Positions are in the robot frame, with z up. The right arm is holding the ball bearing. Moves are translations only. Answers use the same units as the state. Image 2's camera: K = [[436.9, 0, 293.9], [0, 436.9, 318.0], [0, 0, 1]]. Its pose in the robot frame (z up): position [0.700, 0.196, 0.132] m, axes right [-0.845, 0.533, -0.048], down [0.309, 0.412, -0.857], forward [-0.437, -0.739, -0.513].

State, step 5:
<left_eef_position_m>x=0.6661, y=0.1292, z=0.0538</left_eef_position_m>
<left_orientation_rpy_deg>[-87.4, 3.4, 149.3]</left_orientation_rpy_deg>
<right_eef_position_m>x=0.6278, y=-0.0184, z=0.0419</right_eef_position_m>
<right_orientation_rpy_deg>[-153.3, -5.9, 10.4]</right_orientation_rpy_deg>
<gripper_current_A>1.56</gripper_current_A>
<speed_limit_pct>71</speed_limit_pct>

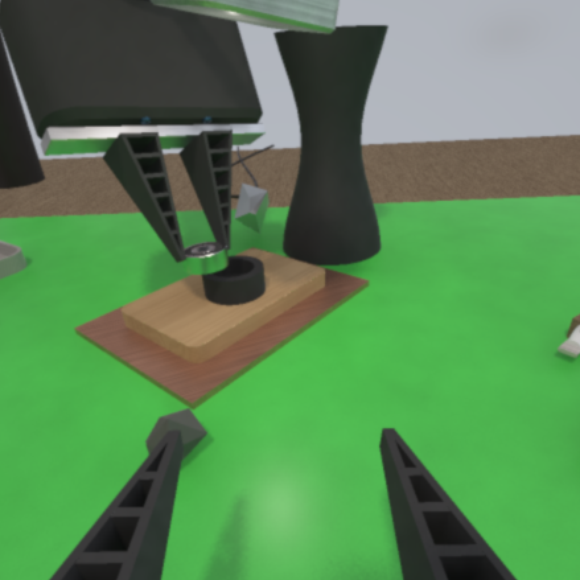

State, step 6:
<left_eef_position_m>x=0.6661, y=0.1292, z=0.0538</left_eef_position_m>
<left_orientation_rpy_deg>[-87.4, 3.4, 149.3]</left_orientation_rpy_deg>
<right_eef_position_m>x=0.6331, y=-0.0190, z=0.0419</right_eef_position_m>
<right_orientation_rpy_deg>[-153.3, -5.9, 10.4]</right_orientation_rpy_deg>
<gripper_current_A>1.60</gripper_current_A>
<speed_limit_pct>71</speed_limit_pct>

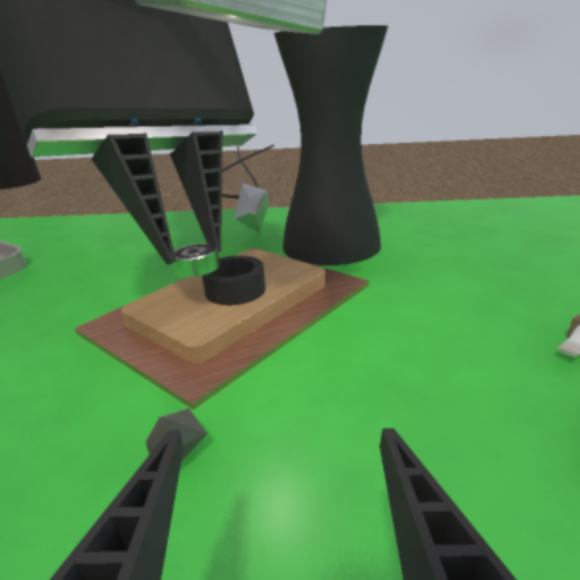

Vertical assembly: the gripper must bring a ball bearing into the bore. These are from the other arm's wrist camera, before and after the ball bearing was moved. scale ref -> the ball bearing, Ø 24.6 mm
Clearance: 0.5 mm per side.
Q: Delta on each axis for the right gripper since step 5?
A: x=0.0053, y=-0.0006, z=0.0000
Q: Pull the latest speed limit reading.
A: 71%
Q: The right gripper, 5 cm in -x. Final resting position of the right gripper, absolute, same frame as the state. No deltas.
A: x=0.5831, y=-0.0190, z=0.0419
